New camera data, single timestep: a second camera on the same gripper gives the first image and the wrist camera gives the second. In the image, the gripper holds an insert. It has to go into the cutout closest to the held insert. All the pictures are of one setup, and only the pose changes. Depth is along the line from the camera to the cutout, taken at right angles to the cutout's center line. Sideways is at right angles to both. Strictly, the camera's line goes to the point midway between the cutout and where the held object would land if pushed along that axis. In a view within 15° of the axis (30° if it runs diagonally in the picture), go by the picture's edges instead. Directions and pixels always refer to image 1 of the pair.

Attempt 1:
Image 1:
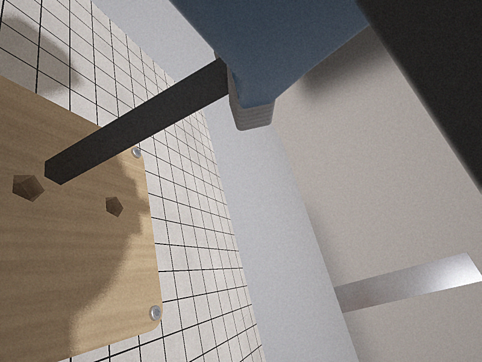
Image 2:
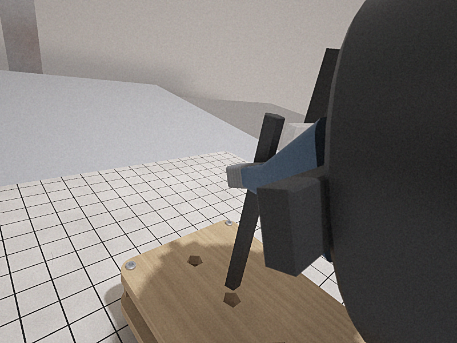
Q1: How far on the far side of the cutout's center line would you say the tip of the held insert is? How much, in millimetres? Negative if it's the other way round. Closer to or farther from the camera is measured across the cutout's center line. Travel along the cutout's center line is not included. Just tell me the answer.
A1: 1.7
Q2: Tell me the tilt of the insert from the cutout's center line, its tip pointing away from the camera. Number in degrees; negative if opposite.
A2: 0.0
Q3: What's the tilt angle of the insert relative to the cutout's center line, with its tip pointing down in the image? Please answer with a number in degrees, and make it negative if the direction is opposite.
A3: 0.0
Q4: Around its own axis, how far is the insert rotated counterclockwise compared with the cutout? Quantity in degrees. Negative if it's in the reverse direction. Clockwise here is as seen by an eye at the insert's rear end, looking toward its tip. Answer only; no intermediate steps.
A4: 0.0

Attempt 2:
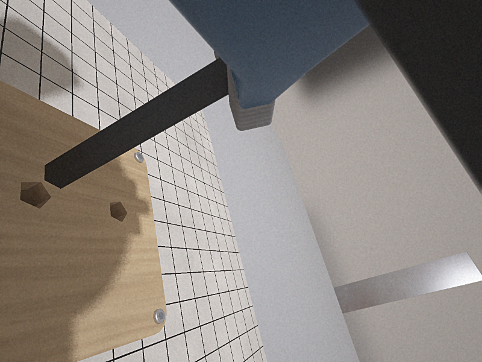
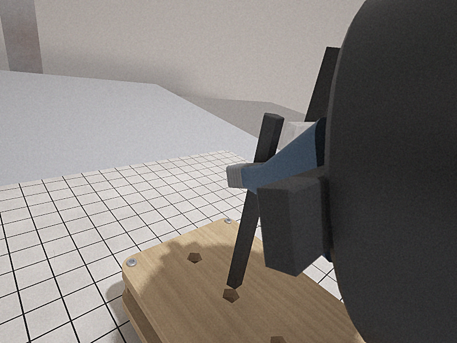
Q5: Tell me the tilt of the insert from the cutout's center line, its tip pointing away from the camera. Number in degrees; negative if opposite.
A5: -0.6
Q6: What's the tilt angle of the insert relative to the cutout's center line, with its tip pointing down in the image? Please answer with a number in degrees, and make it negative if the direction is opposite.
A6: 0.6
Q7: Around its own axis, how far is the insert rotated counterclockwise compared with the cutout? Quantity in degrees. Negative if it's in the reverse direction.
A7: 0.0

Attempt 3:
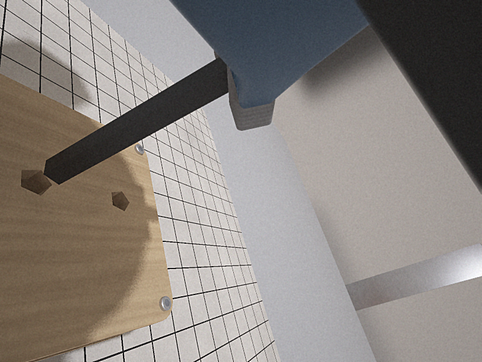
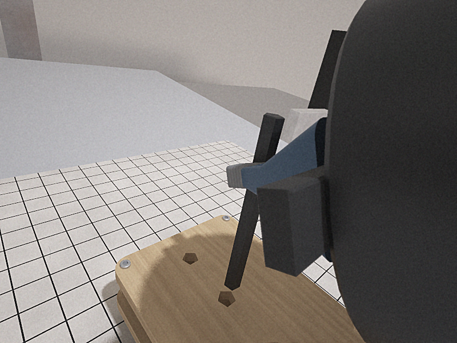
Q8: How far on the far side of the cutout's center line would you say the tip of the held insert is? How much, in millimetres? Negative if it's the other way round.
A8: -1.0
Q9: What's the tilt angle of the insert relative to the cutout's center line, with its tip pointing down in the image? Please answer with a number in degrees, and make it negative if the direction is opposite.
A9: -3.2
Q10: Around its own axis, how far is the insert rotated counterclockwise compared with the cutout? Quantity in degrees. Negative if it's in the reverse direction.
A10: -6.8

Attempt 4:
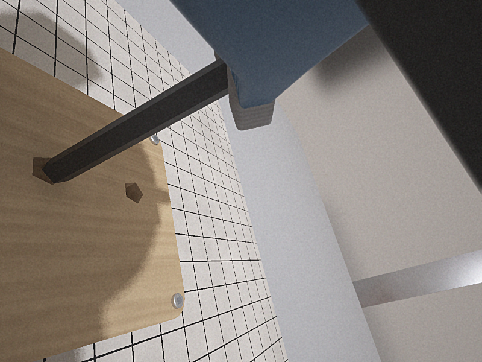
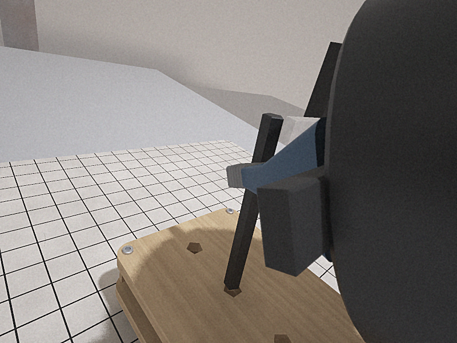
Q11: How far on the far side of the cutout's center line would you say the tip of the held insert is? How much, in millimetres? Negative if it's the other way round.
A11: 0.5
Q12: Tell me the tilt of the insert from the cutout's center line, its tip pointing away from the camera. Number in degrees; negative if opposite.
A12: -2.7
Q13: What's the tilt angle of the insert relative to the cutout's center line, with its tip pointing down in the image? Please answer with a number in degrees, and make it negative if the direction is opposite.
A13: -2.1
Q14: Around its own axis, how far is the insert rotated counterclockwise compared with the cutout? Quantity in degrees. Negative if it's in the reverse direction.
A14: -27.1

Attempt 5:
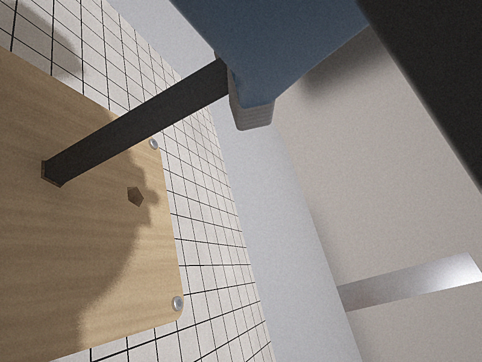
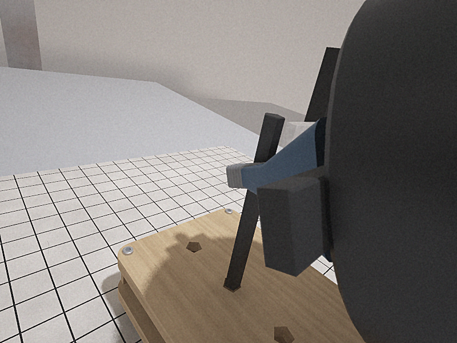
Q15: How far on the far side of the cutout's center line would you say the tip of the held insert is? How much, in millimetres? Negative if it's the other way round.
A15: 0.0
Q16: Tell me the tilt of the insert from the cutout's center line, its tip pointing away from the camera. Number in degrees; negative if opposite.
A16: 0.0
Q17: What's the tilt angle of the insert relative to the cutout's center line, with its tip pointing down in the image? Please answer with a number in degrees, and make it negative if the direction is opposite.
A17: 0.0
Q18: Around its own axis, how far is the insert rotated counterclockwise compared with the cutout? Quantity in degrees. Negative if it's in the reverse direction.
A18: 0.0
